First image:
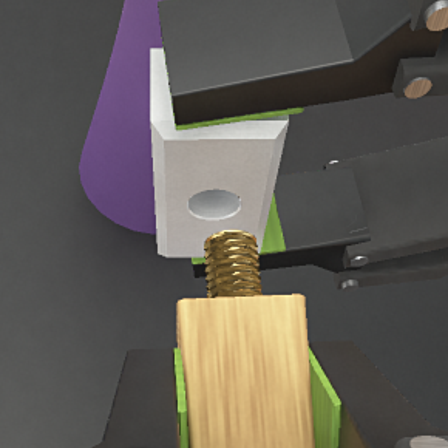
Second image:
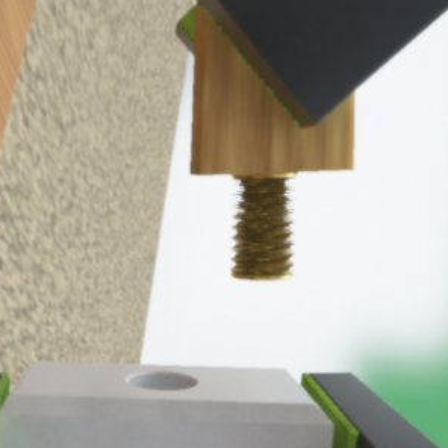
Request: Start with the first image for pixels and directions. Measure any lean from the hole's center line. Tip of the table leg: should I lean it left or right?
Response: Right.
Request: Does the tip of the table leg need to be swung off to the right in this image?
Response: Yes.
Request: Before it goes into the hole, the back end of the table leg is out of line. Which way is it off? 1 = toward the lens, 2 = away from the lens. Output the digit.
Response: 2
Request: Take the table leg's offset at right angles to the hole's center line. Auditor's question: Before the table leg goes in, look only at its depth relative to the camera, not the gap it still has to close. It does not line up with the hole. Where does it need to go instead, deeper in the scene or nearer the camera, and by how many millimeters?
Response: Deeper in the scene, 14.3 mm
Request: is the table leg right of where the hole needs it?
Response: yes
